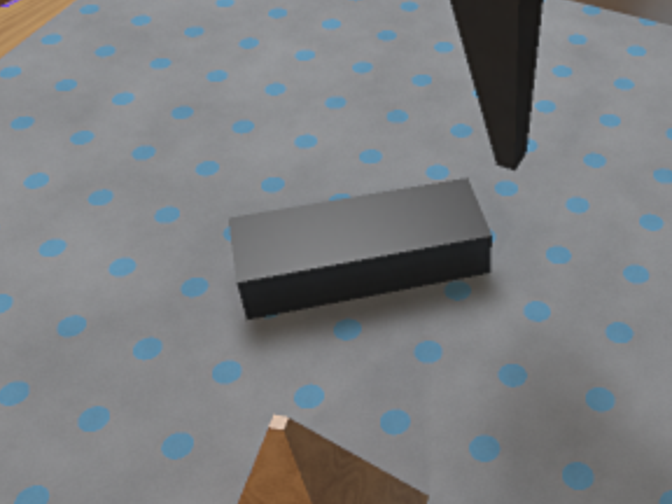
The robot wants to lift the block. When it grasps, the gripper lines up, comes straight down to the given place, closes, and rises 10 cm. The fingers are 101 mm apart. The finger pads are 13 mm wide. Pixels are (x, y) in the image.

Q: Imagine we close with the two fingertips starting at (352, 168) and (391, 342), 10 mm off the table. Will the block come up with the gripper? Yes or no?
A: Yes
